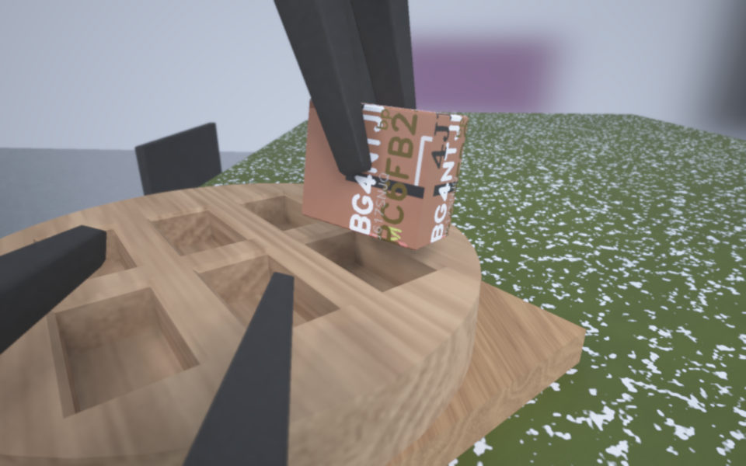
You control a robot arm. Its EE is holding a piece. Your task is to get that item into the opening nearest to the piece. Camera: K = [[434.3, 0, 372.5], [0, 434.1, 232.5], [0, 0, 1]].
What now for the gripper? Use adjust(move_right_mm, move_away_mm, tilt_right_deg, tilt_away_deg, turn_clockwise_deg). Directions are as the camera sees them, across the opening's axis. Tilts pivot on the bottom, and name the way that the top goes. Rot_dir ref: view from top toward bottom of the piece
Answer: adjust(-2.5, 0.6, -6, -5, 17)

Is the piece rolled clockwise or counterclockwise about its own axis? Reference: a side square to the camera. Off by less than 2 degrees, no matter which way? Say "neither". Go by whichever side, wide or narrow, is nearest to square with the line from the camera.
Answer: Clockwise
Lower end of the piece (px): (373,225)
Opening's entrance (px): (367,252)
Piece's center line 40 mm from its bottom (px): (386,118)
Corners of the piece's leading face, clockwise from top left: (304,215), (342,207), (445,236), (414,250)
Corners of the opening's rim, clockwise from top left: (303,240), (355,226), (439,266), (383,288)
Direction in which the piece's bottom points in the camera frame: [-0.11, 0.95, 0.29]
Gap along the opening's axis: 11.3 mm
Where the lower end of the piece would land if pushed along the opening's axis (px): (373,252)
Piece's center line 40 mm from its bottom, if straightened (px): (374,118)
